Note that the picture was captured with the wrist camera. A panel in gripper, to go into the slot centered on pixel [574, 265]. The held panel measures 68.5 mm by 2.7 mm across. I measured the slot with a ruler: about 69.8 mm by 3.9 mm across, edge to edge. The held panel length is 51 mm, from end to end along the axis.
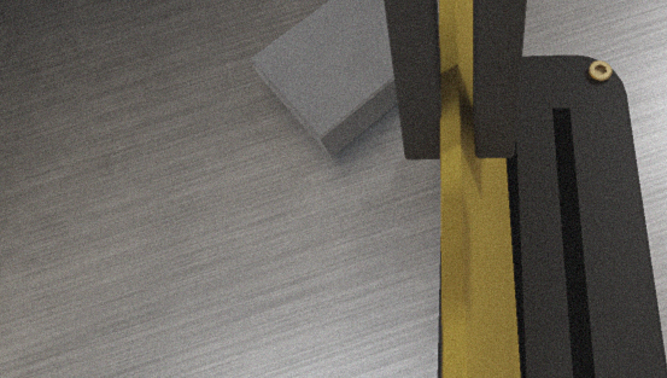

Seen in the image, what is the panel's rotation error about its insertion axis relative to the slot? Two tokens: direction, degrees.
anticlockwise 2

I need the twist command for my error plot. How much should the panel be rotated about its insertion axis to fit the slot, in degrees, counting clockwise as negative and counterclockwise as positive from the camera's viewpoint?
-2°

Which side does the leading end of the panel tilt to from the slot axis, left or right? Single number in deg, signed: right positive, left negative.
8

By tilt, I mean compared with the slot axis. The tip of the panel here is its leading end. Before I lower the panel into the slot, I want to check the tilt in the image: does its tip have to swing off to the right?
No

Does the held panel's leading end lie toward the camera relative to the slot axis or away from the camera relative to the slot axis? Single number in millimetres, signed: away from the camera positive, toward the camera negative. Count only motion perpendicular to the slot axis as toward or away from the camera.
6.1
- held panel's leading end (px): (503, 214)
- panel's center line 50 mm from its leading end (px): (450, 100)
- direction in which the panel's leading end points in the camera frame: [0.26, 0.48, 0.84]

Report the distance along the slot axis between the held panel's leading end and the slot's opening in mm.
Hard to tell from nearly end-on: roughly 0 to 11 mm. A side view would settle it.
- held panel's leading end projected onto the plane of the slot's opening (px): (503, 216)
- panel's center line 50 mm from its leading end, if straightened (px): (505, 97)
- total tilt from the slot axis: 8°
